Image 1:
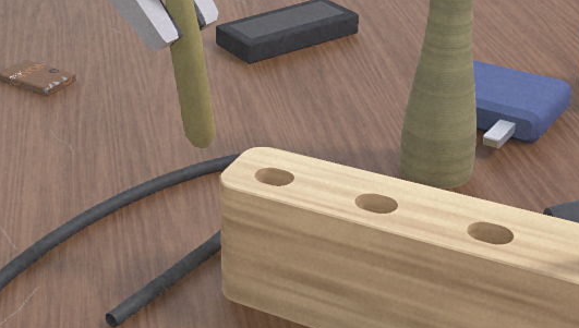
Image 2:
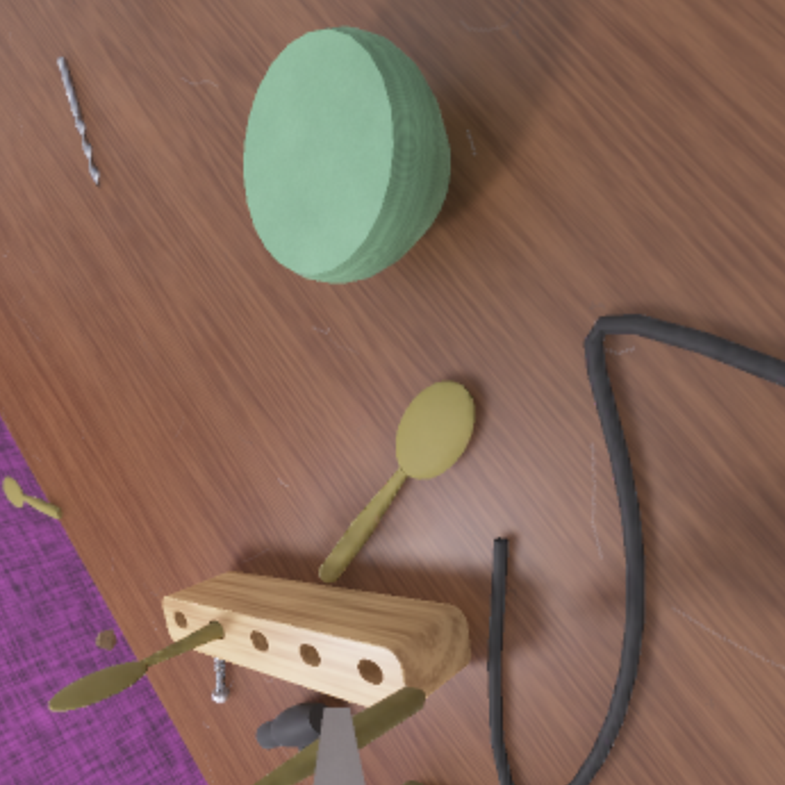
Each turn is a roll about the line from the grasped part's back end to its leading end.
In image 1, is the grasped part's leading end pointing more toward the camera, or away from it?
Away
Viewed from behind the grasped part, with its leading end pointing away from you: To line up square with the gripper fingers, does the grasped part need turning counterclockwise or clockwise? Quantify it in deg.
12° clockwise
